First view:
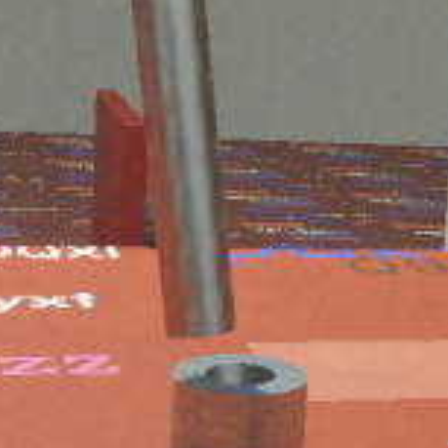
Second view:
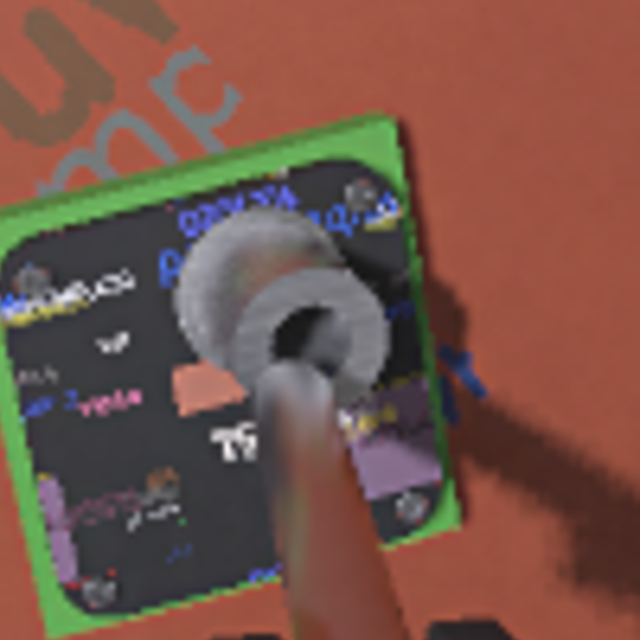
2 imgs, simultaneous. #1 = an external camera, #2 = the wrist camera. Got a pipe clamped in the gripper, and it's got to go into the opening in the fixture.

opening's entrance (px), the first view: [240, 373]
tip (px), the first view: [201, 331]
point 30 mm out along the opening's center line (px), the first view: [252, 183]
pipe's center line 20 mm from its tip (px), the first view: [188, 200]
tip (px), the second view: [290, 401]
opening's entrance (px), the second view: [311, 345]
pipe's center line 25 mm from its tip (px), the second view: [308, 469]
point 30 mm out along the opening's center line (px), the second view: [379, 419]
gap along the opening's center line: 7.1 mm
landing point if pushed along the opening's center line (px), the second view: [276, 383]
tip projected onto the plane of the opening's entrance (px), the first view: [198, 376]
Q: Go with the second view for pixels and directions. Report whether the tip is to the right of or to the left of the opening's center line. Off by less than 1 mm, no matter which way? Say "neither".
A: left
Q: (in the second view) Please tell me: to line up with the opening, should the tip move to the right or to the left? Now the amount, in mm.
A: 4.4 mm right
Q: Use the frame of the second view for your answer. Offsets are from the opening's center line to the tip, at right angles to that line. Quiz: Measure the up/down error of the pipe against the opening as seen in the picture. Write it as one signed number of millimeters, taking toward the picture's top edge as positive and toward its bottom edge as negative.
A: -5.0 mm
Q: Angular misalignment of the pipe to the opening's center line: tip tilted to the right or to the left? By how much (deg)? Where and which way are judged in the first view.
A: 8.5° right
